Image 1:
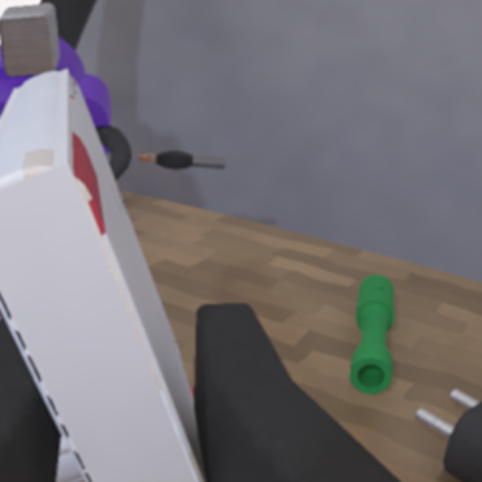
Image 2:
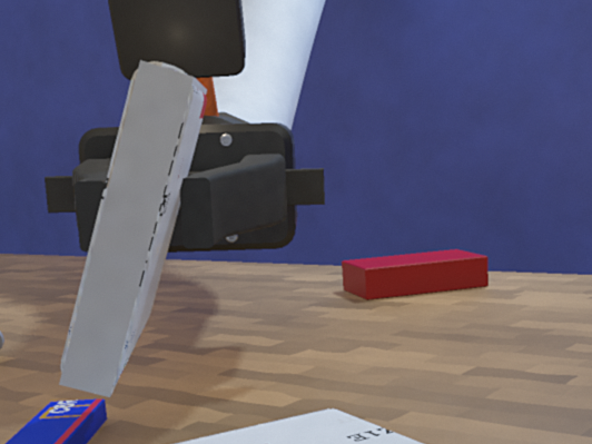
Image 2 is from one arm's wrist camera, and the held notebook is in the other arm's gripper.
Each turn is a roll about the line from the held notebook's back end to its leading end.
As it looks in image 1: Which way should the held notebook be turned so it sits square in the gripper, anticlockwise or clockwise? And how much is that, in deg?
clockwise, 19°
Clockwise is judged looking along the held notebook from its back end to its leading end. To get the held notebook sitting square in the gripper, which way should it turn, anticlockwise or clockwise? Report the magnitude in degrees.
clockwise, 19°
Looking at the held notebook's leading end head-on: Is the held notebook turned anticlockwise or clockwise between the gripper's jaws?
clockwise
